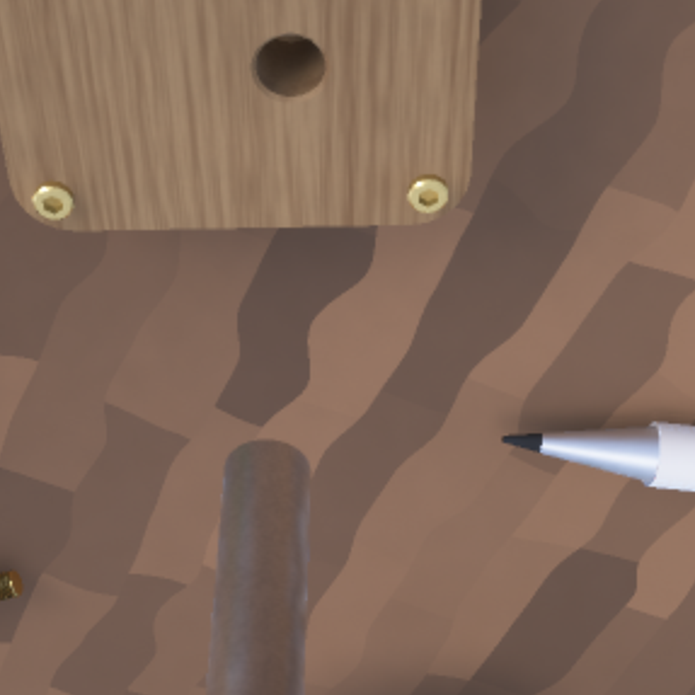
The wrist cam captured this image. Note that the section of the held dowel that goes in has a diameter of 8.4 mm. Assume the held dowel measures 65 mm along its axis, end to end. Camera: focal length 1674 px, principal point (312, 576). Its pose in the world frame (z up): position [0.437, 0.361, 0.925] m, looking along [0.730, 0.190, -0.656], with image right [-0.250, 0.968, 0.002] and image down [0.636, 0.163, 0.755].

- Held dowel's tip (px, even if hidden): (267, 465)
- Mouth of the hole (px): (290, 68)
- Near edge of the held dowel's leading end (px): (268, 439)
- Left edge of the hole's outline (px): (255, 67)
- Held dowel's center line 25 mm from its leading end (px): (256, 668)
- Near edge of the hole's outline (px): (291, 37)
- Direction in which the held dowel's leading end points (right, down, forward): [0.02, -0.74, 0.67]
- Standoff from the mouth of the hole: 69 mm
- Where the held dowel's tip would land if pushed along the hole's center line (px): (276, 69)
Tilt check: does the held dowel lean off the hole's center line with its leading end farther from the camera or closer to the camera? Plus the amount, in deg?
Farther, 0.8 degrees
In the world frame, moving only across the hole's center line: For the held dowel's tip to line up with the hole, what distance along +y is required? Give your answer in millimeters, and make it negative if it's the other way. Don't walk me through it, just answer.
2
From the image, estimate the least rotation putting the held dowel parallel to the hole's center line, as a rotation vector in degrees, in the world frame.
[-1, 0, 0]
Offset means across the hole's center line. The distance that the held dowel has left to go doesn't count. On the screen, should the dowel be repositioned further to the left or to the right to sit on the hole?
It should be repositioned further to the right.
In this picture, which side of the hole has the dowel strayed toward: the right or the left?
It has strayed toward the left.
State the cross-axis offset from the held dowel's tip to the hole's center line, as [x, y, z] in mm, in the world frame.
[-0.5, 1.6, 0.0]
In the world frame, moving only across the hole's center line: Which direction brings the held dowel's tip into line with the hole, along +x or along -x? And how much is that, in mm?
-x, 1 mm
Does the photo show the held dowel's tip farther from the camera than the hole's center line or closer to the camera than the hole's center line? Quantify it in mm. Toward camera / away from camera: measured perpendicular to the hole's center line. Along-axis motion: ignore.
0 mm
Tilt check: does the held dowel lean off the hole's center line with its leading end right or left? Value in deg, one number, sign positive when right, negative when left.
1.4
